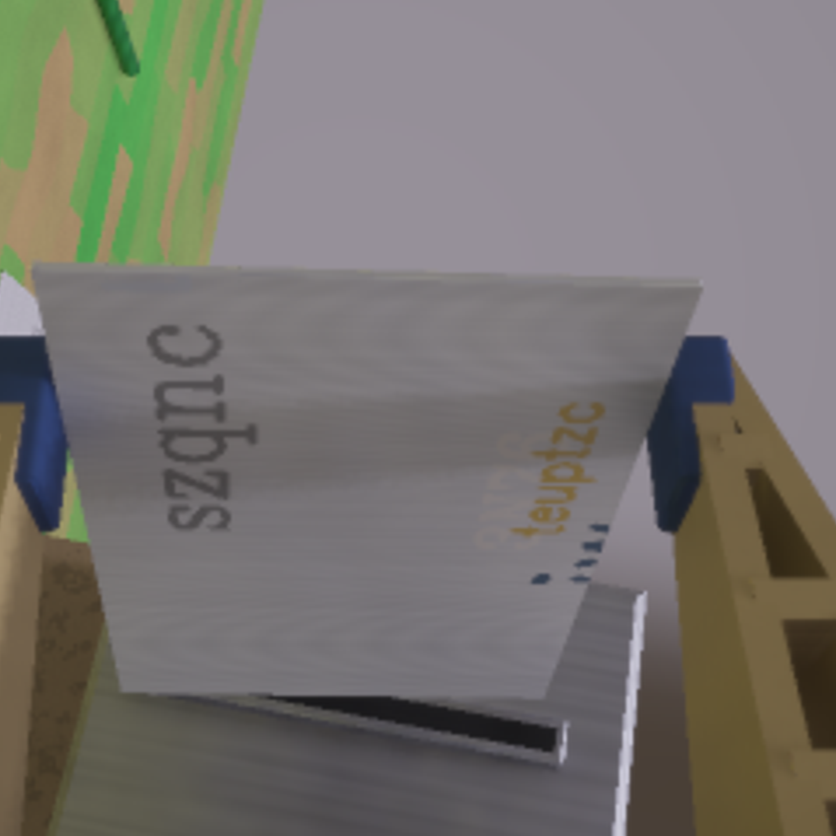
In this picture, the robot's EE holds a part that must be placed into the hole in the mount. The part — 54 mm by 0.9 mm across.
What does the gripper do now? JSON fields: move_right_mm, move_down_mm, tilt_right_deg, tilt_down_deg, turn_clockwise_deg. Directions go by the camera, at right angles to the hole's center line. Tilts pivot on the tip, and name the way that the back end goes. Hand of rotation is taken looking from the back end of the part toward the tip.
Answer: {"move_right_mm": 1.2, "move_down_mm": 0.0, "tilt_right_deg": -2, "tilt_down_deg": 11, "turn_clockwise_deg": 10}

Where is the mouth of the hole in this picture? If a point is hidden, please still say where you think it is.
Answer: [342, 700]

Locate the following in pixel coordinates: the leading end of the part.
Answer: [333, 693]

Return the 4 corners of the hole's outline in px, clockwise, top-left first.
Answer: [137, 649], [557, 728], [554, 753], [131, 673]

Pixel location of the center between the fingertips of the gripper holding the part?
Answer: [358, 365]

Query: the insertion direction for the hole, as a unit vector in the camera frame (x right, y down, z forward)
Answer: [-0.01, 0.45, 0.89]

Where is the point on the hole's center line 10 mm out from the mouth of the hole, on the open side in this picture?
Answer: [342, 684]

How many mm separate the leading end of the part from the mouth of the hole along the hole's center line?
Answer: Can't tell exactly from nearly end-on: about 0 to 15 mm. A look from the side would help.

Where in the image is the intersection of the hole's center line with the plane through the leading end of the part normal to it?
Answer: [342, 692]

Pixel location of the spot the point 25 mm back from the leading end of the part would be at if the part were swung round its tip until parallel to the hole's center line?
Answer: [331, 647]

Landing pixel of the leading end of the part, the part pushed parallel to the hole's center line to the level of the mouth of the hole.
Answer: [334, 700]

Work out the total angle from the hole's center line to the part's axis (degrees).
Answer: 11
